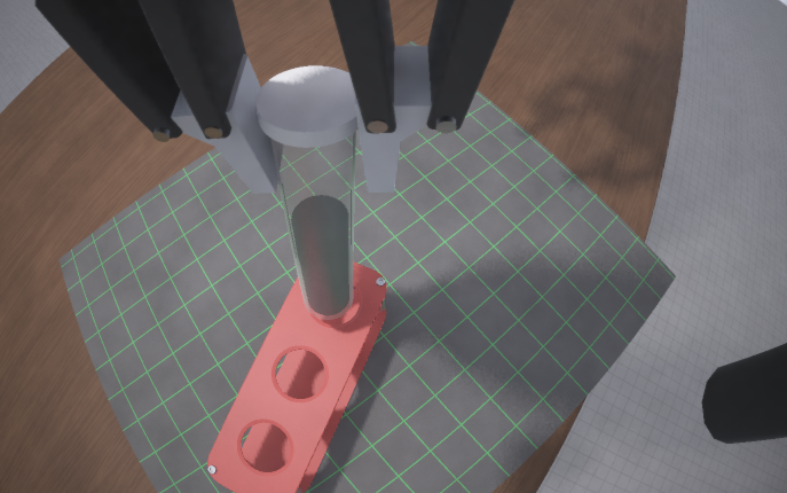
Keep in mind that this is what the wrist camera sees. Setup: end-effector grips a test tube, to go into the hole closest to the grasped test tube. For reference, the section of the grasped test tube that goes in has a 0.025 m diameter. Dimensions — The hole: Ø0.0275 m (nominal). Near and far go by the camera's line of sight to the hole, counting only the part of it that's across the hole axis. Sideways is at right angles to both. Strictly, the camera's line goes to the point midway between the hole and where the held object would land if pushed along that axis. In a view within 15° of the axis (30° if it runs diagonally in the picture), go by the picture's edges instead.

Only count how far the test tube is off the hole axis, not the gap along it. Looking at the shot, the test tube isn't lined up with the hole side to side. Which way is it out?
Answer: Left
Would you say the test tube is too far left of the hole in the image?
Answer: Yes
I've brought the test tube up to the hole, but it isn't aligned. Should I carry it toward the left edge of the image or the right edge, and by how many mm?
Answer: The right edge, 3 mm
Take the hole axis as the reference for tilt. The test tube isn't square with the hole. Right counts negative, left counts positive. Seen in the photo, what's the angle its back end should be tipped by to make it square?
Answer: 7°
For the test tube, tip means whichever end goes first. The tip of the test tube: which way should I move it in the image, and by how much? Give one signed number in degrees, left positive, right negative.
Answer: -7°
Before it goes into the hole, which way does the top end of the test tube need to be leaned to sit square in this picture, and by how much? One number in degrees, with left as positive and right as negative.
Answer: 7°
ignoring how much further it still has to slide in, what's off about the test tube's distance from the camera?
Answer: it's too close
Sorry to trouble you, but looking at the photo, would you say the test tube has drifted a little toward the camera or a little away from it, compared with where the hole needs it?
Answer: toward
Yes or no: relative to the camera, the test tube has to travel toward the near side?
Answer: No
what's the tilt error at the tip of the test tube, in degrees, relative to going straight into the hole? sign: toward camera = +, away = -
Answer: +6°
